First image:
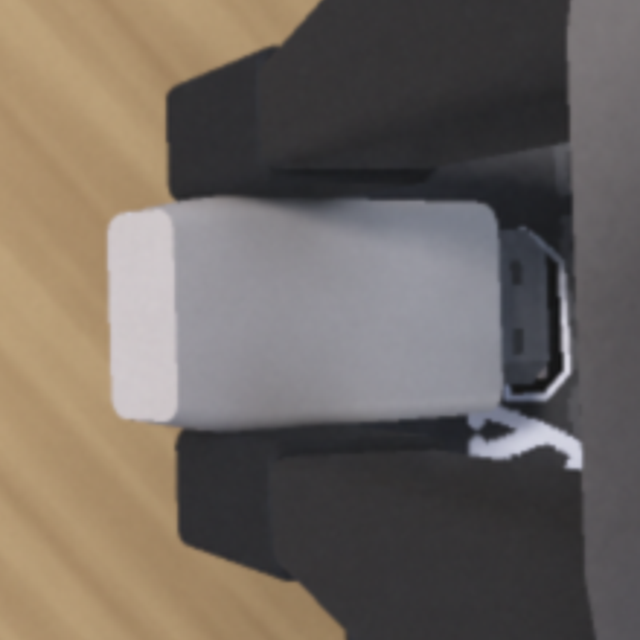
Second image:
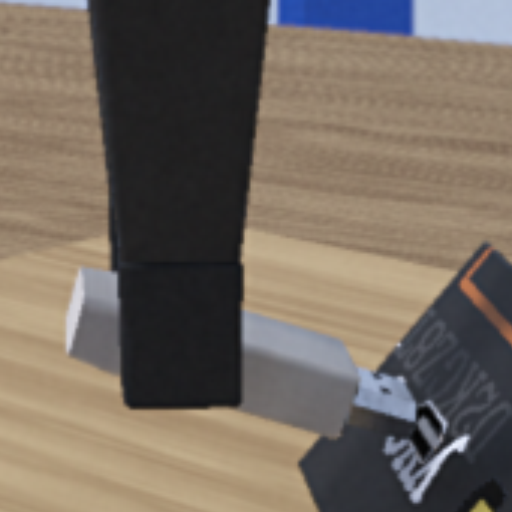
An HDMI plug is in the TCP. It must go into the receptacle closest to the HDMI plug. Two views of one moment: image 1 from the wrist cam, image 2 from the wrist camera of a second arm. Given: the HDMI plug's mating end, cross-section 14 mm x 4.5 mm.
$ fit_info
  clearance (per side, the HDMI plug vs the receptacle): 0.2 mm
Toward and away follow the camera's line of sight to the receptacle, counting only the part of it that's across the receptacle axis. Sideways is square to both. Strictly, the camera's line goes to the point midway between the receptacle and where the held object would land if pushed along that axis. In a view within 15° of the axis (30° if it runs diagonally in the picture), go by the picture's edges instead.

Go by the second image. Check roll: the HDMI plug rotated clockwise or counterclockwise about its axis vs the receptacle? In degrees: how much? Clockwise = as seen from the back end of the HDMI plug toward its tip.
1 deg clockwise

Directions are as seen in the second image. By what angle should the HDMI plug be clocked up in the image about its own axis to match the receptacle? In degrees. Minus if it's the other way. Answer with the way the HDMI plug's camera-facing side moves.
1

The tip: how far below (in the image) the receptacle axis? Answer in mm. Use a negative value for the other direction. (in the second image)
-1

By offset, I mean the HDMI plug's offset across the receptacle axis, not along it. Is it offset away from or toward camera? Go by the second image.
Away

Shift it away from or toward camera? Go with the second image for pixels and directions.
Toward

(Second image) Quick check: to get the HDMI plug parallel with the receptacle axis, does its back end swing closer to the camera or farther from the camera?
closer

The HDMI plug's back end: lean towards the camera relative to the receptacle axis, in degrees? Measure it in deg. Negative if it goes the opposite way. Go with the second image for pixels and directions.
-3
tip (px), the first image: (527, 306)
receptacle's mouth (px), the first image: (533, 318)
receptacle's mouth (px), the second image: (424, 429)
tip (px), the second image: (405, 408)
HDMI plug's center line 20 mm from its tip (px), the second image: (261, 365)
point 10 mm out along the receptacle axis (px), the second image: (368, 383)
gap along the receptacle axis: 4 mm
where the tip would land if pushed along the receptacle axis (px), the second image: (424, 424)
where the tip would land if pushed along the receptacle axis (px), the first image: (538, 306)
